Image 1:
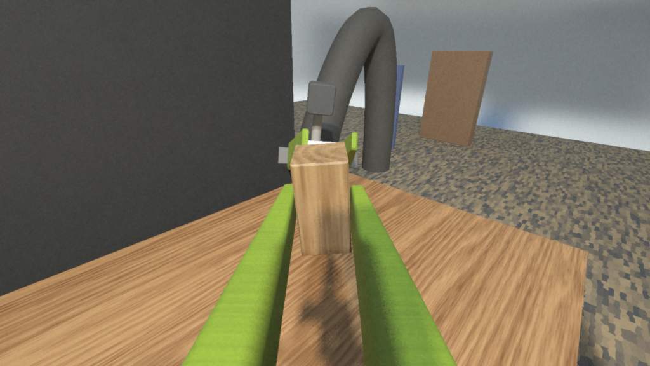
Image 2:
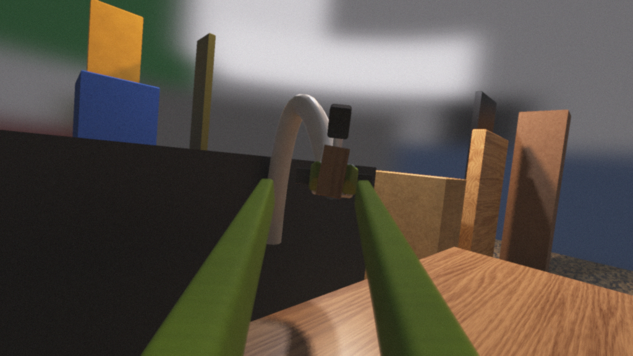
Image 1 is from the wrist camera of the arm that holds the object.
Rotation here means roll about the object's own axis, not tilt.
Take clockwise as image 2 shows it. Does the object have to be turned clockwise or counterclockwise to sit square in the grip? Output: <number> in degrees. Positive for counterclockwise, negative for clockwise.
5
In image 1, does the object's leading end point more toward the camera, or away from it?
Away
